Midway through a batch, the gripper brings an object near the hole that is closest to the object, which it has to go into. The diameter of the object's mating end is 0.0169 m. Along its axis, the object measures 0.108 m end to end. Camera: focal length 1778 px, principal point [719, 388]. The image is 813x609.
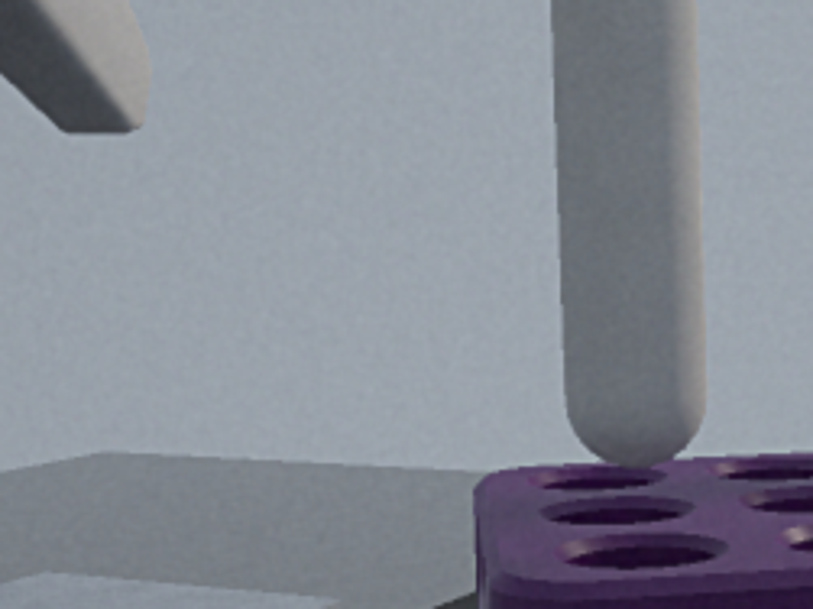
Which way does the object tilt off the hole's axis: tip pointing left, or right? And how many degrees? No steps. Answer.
0°

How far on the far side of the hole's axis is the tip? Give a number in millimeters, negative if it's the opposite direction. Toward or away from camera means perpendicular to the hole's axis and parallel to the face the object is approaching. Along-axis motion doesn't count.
0

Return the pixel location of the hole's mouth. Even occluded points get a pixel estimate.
[640, 550]

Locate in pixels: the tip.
[638, 466]

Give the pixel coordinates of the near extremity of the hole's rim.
[641, 566]

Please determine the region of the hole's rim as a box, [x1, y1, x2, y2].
[563, 534, 718, 566]

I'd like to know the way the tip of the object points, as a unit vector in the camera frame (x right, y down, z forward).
[0.03, 0.99, 0.11]

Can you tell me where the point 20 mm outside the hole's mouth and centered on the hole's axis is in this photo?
[635, 383]

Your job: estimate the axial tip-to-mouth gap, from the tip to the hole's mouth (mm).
10 mm

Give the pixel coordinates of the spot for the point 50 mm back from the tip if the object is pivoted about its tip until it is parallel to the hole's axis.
[624, 38]

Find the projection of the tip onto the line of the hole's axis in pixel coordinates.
[638, 466]
